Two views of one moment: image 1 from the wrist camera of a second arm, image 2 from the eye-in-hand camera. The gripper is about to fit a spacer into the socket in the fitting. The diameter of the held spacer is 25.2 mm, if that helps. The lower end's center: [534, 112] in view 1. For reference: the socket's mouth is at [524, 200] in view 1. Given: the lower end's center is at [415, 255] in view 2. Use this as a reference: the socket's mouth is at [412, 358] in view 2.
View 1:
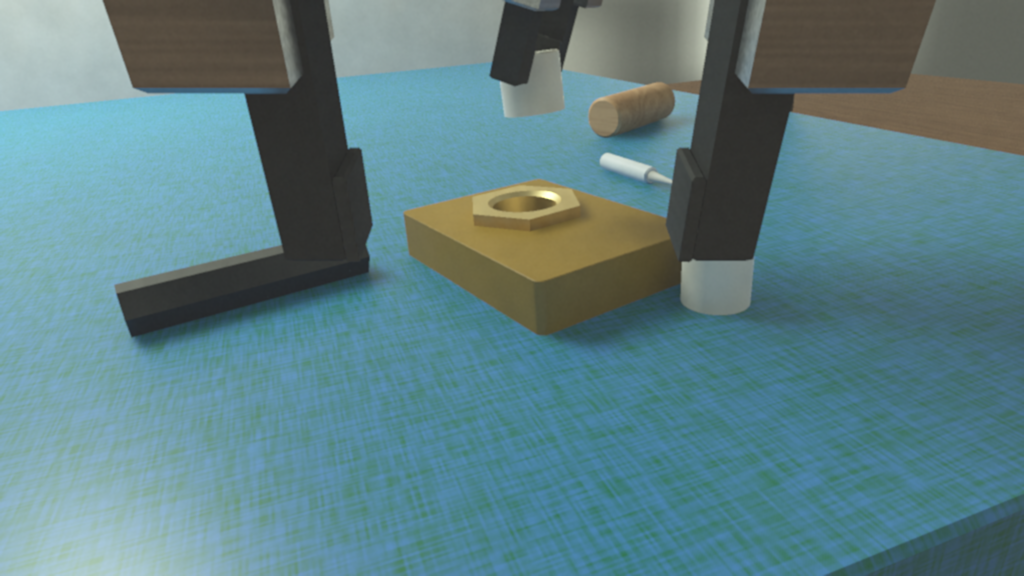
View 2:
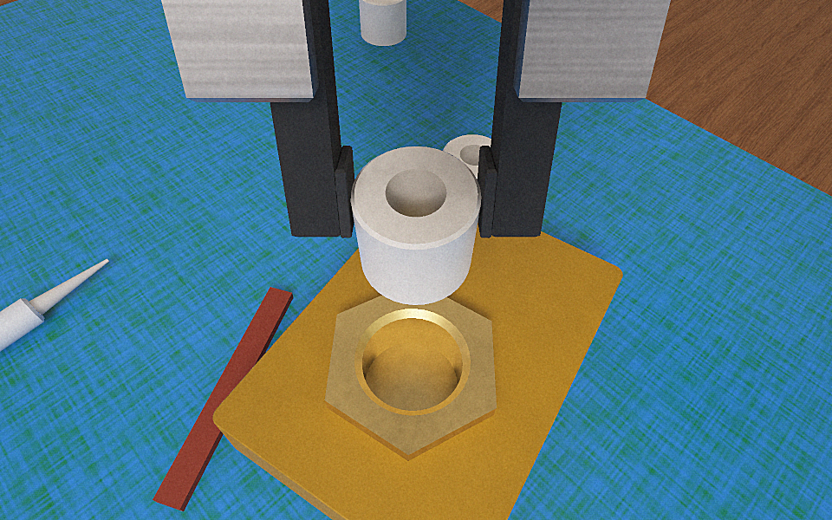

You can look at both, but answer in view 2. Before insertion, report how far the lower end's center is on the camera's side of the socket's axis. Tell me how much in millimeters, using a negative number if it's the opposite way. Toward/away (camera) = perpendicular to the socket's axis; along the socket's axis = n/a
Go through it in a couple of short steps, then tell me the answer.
View 2: lower end at [415, 255], socket at [412, 358]
View 1: lower end at [534, 112], socket at [524, 200]
Let g be the gap along the axis, d the offset away from view 2's camera, and s the offset to the right in view 2
s ≈ -0.2 mm
In view 2 it looks 23.2 mm out along the axis: 0.43 g + 0.9 d = 23.2
In view 1 it looks 36.2 mm out along the axis: 0.96 g - 0.13 d - 0.26 s = 36.2
Solving: g = 38.6 mm, d = 7.3 mm
Answer: -7.3
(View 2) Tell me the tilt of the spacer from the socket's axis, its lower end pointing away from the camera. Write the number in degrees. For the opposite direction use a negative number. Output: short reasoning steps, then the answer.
If it were straight, the spacer would be seen about 37° from end-on
It's seen about 32° from end-on
Its back end leans 37 - 32 = 5° closer to the camera, so its lower end points farther from the camera
Answer: 5
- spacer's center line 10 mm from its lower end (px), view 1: [531, 87]
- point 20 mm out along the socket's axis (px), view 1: [521, 156]
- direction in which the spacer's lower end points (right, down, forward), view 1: [0.13, 0.93, 0.36]
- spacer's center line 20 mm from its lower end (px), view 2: [415, 202]
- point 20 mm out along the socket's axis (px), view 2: [414, 323]
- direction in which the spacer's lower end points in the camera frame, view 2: [0.00, 0.52, 0.85]
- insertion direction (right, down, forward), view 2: [-0.02, 0.59, 0.80]
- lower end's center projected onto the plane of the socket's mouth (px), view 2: [412, 335]
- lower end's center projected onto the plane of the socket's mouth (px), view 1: [539, 201]
